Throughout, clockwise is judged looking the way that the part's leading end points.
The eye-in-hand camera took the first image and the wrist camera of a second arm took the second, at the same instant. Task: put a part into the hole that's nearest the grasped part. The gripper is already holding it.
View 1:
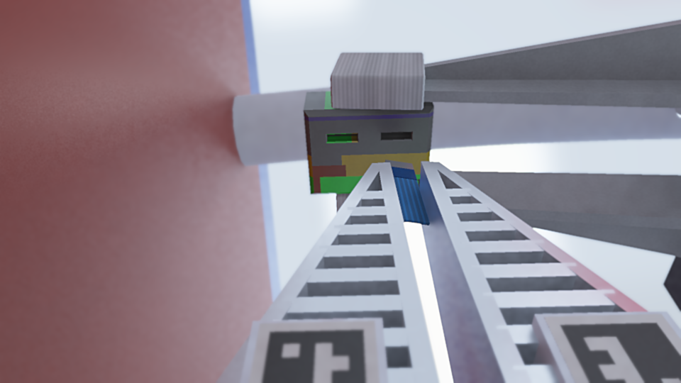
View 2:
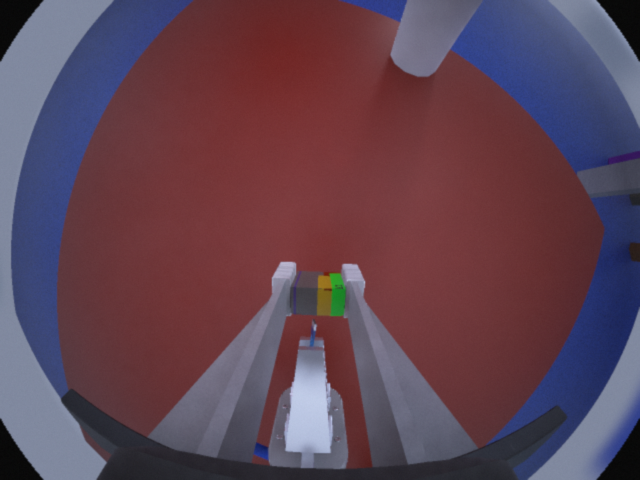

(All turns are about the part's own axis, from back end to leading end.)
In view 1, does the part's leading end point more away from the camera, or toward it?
away
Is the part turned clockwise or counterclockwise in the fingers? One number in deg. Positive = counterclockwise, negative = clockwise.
-11
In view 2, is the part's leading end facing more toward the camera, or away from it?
toward
